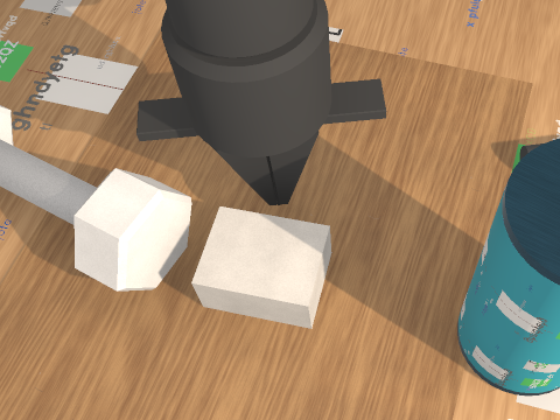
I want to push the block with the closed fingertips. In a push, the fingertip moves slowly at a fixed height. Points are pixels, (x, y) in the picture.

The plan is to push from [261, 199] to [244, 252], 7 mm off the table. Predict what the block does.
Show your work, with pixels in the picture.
In the picture, it goes mostly down.
The center of mass is at [265, 267]. Projected to the push's height, it's at [267, 273].
The push's line passes left of the center of mass.
Pushing down, left of the center of mass, turns it counterclockwise.
Answer: It slides, and turns counterclockwise by about 25° (seen from above).
